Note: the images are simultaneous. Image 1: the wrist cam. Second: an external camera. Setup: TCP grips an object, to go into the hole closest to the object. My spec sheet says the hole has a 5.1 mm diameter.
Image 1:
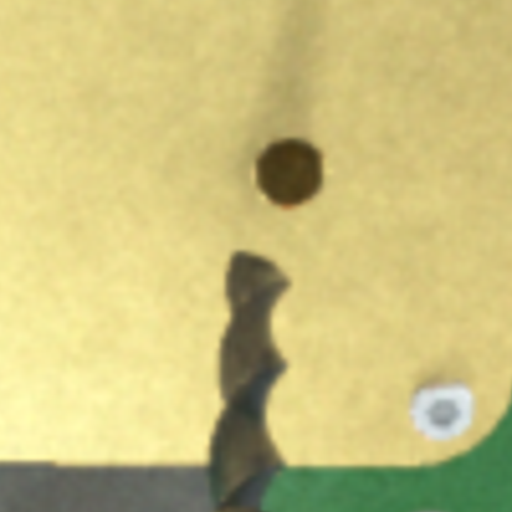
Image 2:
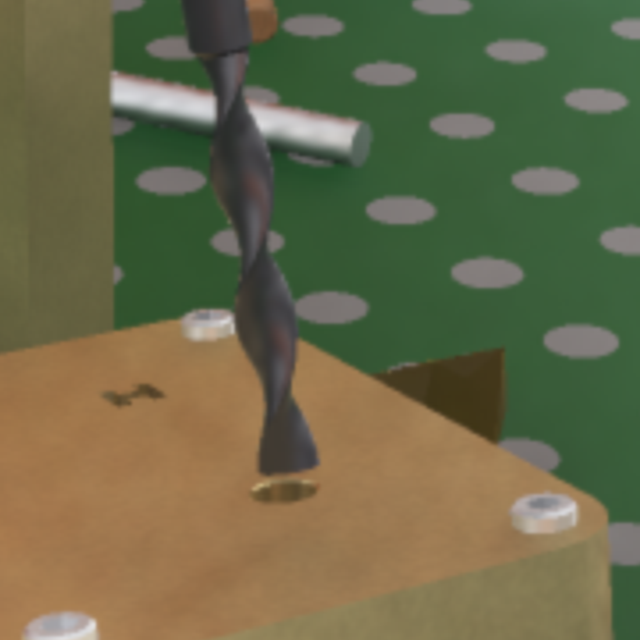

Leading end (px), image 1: [260, 270]
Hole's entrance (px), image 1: [290, 173]
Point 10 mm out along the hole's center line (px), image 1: [303, 233]
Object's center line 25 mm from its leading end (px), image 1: [246, 460]
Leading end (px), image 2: [289, 468]
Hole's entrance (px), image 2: [284, 491]
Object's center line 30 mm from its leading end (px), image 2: [227, 88]
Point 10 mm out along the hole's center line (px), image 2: [276, 367]
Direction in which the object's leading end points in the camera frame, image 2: [0.10, 0.95, 0.28]
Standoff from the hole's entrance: 4 mm
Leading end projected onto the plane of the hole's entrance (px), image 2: [292, 517]
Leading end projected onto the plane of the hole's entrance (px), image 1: [256, 246]

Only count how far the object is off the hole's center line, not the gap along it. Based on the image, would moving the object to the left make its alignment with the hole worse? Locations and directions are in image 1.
Yes

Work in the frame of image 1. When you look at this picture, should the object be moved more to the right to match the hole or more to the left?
right

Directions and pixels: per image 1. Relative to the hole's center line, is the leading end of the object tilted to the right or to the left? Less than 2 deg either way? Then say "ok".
Right

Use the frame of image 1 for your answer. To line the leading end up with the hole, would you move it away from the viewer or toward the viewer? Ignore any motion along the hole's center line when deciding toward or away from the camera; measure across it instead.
Toward

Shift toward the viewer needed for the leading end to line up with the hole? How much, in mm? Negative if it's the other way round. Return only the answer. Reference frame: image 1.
5

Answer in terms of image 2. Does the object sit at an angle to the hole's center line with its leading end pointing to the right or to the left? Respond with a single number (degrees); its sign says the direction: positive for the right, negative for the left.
5

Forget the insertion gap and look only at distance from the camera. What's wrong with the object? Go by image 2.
Too close to the camera.

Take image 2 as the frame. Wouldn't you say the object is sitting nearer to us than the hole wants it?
Yes
